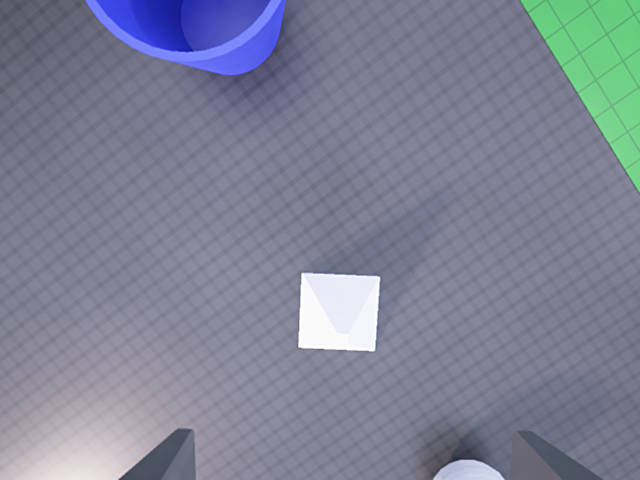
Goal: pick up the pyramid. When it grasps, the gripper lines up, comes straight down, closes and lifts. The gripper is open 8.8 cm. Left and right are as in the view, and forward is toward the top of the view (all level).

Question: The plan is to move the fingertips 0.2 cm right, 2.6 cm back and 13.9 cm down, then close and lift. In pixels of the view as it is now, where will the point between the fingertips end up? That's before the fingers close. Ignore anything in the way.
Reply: [339, 352]

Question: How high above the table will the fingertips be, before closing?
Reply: 3.3 cm

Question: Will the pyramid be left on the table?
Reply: No.

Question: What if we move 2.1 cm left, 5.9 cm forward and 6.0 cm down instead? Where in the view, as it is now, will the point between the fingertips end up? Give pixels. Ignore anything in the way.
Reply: [288, 220]

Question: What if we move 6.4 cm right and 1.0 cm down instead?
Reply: [563, 435]
